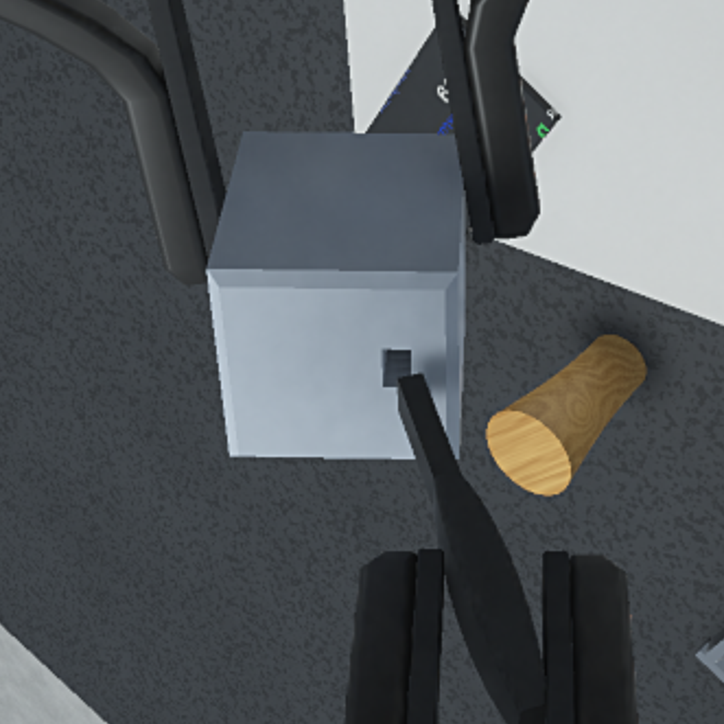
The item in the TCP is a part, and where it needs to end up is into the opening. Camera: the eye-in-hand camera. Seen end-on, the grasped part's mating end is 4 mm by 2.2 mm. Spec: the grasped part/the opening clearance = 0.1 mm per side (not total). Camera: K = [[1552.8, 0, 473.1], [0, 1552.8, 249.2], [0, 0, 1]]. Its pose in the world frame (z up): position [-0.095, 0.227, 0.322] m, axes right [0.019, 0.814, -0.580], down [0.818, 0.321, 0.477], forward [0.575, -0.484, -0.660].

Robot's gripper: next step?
Swing the part's tail end 19 deg to the left and 5 deg toward the viewer, pivoting on its leading end. Shift the part 1.3 mm to the left and 0.9 mm toward the viewer. Then slide it straight in.
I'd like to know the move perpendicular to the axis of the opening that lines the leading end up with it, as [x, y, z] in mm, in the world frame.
[-1.0, -0.9, 0.7]
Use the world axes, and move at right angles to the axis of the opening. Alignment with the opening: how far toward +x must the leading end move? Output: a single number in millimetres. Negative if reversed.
-1.0
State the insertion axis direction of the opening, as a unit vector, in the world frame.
[-0.02, -0.56, -0.83]
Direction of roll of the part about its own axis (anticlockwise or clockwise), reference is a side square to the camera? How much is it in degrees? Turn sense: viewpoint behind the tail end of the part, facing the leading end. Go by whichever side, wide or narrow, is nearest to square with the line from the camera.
clockwise, 13 deg
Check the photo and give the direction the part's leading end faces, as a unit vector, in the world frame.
[-0.14, -0.79, -0.60]
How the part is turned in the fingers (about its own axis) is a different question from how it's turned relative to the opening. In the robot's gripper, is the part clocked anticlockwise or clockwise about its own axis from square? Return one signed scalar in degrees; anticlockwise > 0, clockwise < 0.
-1
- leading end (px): [409, 390]
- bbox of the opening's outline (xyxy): [381, 349, 411, 387]
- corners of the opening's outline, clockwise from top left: [381, 349], [410, 349], [411, 387], [383, 387]
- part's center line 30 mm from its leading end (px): [521, 691]
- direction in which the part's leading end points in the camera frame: [-0.30, -0.65, 0.70]
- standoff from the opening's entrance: 1.6 mm
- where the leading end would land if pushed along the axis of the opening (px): [410, 377]
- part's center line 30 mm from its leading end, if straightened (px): [386, 676]
